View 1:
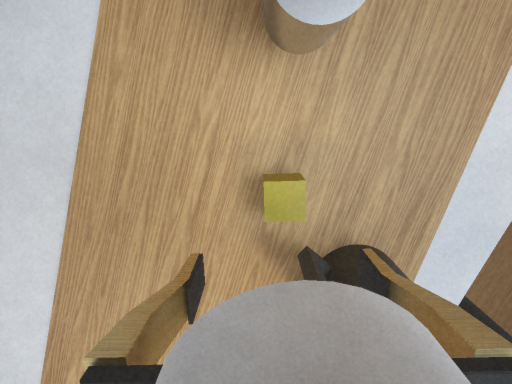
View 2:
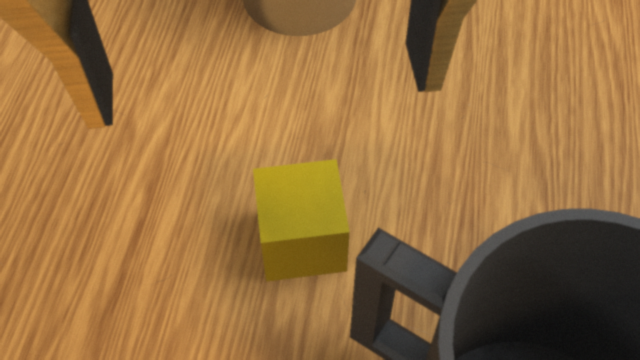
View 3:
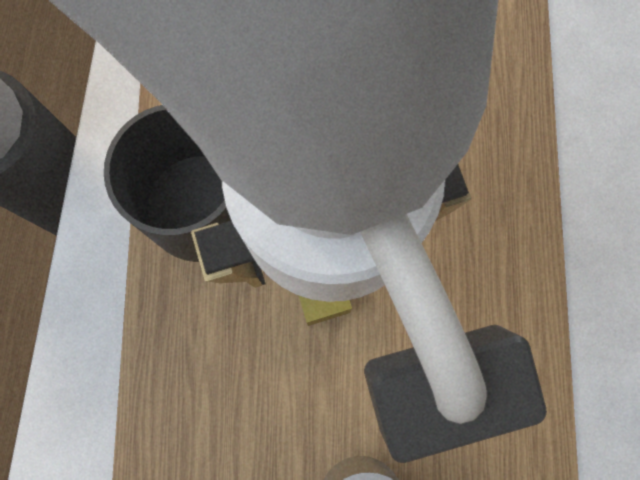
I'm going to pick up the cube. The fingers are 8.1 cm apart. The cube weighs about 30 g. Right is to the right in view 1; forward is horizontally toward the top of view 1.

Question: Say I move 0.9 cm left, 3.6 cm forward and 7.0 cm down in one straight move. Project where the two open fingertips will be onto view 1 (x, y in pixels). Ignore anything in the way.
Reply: (205, 177) and (318, 173)

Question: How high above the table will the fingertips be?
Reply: 4.5 cm

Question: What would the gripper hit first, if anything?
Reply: Nothing
